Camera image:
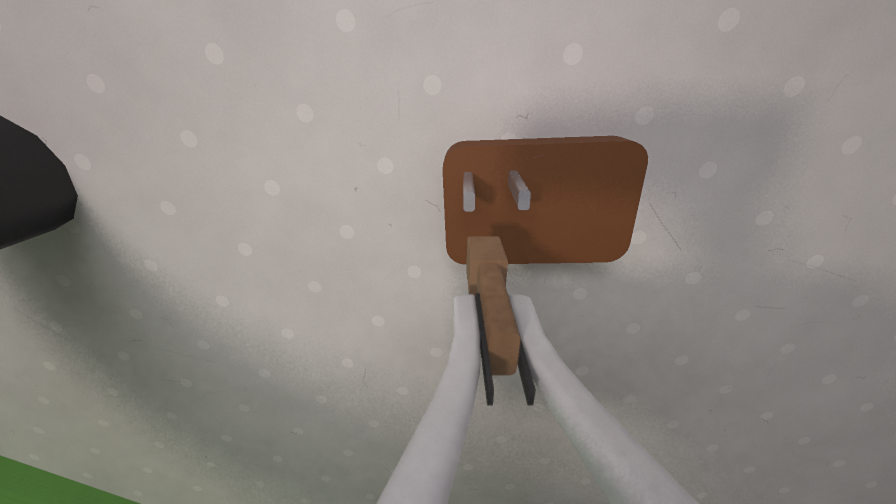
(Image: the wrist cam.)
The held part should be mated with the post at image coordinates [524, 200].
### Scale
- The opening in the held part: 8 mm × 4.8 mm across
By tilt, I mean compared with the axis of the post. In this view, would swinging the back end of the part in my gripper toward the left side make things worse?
No
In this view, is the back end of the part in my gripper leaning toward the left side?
No
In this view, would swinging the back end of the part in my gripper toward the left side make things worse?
No
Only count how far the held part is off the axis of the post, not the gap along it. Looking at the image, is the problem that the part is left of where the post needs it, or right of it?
It's left of it.
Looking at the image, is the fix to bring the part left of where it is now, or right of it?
The fix is to bring it right.
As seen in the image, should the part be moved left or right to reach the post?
Right
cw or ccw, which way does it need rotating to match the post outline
ccw
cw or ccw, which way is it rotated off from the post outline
cw
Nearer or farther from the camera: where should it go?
nearer
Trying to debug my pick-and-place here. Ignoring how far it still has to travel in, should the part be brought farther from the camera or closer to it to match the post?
Closer
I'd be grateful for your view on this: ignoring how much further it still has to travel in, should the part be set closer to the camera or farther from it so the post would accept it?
closer
